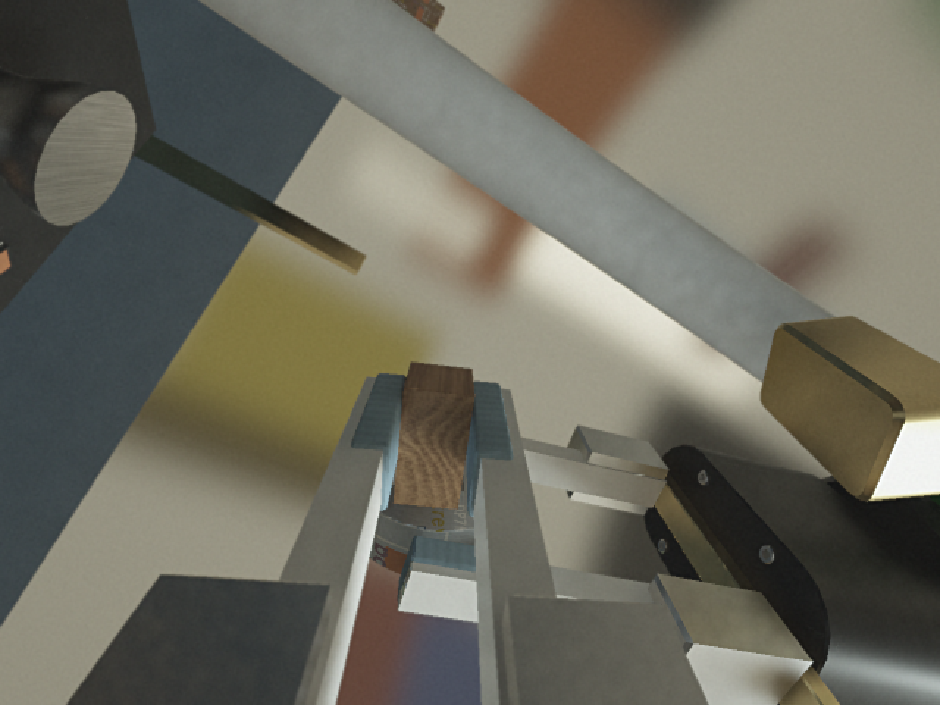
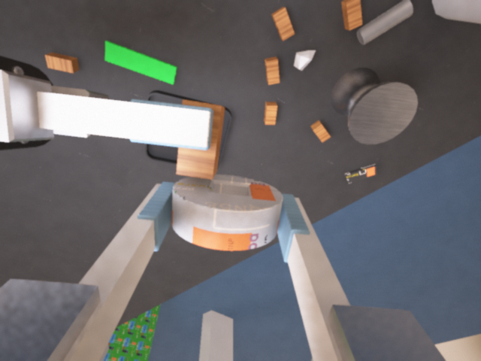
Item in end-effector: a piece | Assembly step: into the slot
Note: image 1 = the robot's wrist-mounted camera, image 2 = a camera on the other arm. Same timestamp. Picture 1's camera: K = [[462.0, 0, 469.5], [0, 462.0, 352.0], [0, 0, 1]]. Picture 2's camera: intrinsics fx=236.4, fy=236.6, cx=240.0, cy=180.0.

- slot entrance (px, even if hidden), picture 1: x=428, y=464
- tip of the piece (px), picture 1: x=427, y=486
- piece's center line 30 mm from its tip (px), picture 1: x=440, y=378
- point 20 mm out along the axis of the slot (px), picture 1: x=437, y=404
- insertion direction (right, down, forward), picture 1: [-0.16, 0.91, 0.37]
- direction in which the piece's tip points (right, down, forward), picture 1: [-0.13, 0.93, 0.34]
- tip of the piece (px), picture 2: x=197, y=173
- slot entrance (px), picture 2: x=231, y=187
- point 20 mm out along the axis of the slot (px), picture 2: x=235, y=143
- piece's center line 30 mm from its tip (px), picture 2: x=205, y=104
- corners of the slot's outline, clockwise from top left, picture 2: x=214, y=180, x=248, y=183, x=250, y=195, x=211, y=191
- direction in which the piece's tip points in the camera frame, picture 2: [-0.15, 0.96, 0.24]
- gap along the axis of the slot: 4.8 mm
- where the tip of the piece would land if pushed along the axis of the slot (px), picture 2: x=197, y=183
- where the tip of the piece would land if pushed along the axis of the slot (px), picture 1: x=425, y=501
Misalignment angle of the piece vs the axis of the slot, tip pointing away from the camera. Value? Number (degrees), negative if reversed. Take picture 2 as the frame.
-1
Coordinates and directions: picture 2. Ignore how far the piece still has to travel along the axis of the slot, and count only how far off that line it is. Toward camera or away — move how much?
1.7 mm toward the camera.
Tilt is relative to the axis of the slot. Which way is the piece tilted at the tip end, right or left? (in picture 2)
Left
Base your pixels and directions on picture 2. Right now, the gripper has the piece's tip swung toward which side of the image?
Left
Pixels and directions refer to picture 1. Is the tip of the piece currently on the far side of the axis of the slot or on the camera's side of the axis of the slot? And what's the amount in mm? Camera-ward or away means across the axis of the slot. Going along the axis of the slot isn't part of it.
camera's side, 15.6 mm
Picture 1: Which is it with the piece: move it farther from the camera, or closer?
Move it farther from the camera, 15.6 mm.
